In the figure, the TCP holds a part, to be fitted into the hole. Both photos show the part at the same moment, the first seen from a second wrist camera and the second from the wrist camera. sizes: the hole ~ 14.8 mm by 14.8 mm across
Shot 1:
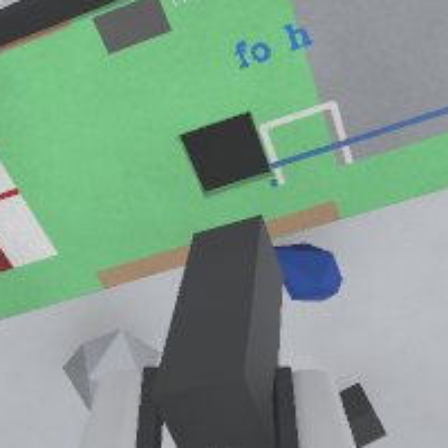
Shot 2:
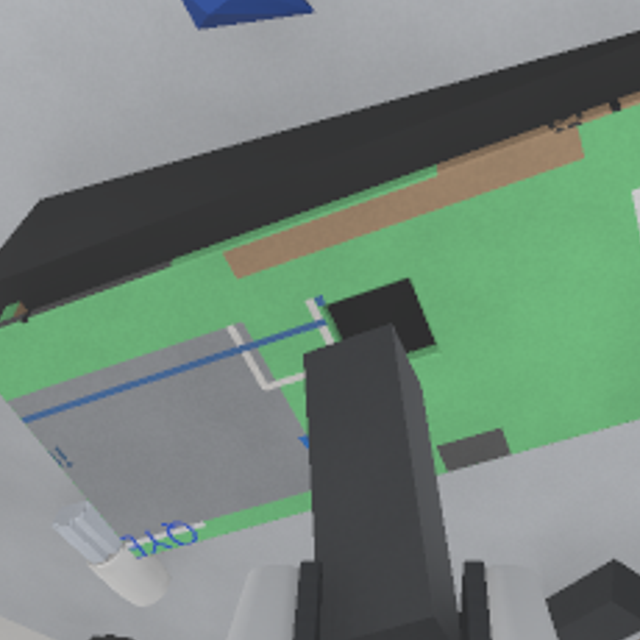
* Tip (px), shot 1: (239, 254)

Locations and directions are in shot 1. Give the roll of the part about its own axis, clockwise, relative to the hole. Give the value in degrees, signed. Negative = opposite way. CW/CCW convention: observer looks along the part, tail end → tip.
0.2
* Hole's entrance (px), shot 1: (225, 157)
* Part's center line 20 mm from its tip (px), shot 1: (230, 314)
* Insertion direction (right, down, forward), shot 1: [0.01, -0.67, 0.74]
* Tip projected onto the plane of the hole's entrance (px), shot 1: (237, 192)

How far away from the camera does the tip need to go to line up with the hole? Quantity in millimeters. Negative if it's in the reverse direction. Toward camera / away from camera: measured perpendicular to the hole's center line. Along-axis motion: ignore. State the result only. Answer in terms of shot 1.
-7.9
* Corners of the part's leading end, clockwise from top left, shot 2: (303, 353), (391, 322), (421, 386), (338, 413)
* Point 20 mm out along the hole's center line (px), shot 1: (225, 213)
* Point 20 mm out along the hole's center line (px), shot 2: (382, 407)
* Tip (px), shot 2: (364, 370)
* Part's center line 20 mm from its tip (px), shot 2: (376, 477)
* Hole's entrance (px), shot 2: (381, 330)

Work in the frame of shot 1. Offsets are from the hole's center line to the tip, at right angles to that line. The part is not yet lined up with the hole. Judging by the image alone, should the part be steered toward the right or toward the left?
Toward the left

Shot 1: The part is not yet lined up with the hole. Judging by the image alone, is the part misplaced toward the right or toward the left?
Toward the right

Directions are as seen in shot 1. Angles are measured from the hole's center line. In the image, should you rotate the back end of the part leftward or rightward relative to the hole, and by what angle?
Rightward, 4.8°

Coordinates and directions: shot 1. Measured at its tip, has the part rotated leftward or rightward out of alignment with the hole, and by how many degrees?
Rightward, 4.8°

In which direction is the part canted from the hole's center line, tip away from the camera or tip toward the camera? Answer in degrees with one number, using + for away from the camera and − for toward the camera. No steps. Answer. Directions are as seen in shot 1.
7.1
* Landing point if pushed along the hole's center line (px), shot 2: (365, 288)

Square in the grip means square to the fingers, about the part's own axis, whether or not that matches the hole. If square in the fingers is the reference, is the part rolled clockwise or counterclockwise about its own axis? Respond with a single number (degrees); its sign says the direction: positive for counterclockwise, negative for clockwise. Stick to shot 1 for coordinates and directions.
19.8

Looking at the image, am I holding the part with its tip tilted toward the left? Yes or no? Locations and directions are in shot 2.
Yes

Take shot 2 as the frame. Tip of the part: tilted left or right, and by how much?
Left by 5.0°
